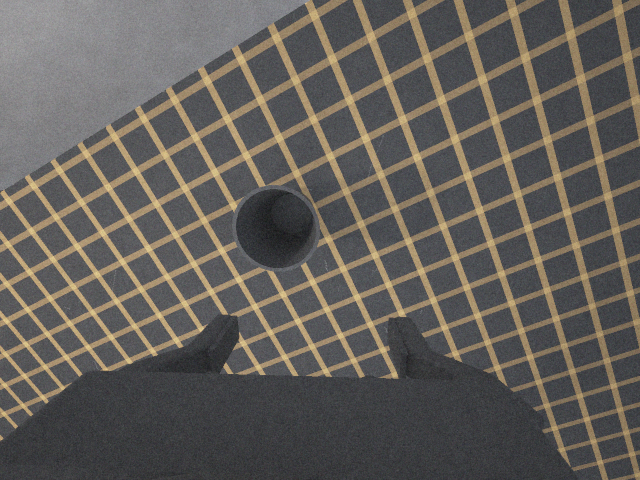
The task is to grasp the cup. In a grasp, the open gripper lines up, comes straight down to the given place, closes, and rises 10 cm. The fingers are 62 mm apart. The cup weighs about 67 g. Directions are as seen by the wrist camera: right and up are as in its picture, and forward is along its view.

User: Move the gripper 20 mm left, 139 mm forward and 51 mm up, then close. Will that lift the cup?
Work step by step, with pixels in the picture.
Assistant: Open fingertips: [262, 224] and [327, 223]
Their height above the table: 78 mm
Way in: clear.
The fingers overlap it by 14 mm from their tips.
Width at the pads: 5 mm
Once gripped, the pads press on it head-on.
Weight: about 67 g
Center of mass: [285, 220], 37 mm horizontally from the middle of where it's gripped
The pads can hold that.
Answer: Yes
